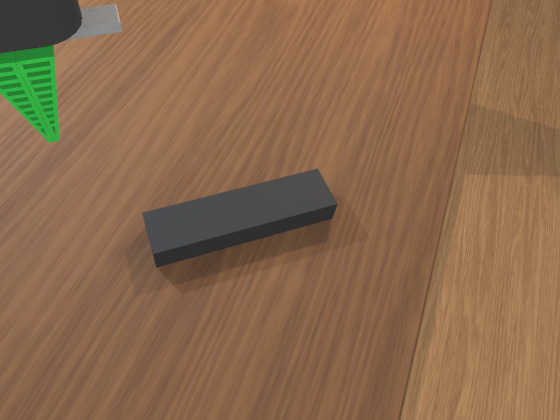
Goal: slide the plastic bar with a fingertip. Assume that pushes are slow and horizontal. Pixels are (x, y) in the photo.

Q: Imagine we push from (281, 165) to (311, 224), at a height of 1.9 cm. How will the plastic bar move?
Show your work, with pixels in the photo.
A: In the photo, it goes mostly down.
The center of mass is at (240, 215).
The push's line passes right of the center of mass.
Pushing down, right of the center of mass, turns it clockwise.
Answer: It slides, and turns clockwise by about 35° (seen from above).
